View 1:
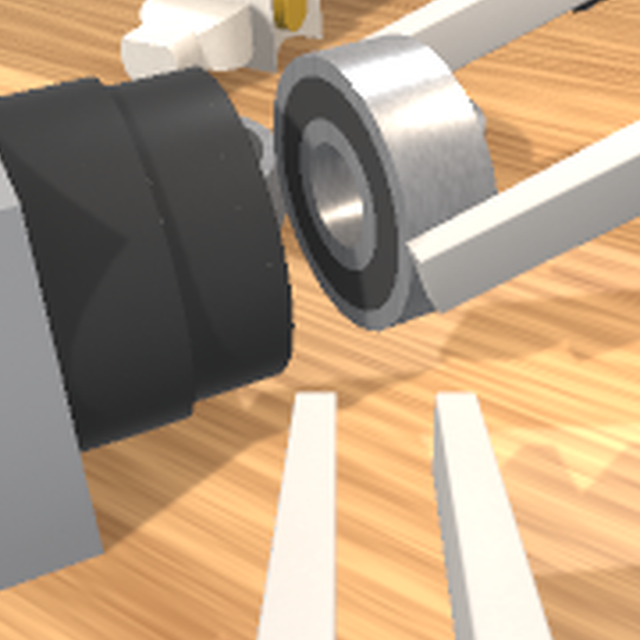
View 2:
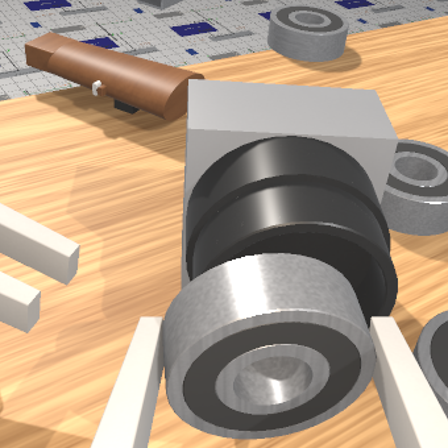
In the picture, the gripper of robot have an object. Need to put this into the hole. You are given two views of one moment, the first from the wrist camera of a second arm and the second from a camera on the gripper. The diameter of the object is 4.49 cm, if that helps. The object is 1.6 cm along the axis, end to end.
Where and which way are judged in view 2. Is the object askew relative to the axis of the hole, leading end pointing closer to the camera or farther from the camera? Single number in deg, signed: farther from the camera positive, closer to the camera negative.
-2.9

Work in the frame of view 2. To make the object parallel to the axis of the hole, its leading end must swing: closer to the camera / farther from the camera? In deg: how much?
farther, 2.9°

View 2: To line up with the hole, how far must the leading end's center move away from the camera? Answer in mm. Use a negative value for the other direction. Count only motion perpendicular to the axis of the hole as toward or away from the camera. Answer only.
9

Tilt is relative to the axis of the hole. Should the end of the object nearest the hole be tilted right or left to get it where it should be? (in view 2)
right

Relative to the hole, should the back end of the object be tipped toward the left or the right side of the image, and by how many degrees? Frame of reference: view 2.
Toward the left side, 4.2 degrees
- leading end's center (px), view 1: (336, 195)
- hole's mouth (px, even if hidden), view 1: (234, 222)
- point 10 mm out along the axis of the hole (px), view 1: (290, 206)
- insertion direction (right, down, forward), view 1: [-0.91, 0.27, -0.33]
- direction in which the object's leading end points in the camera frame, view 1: [-0.87, 0.28, -0.41]
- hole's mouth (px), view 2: (296, 302)
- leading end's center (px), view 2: (261, 325)
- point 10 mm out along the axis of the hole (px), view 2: (301, 332)
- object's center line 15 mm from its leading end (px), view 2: (272, 379)
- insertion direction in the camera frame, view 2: [-0.07, -0.64, 0.77]
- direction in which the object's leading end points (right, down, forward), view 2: [-0.15, -0.66, 0.73]
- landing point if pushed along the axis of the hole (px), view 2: (256, 283)
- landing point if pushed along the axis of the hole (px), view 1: (253, 218)
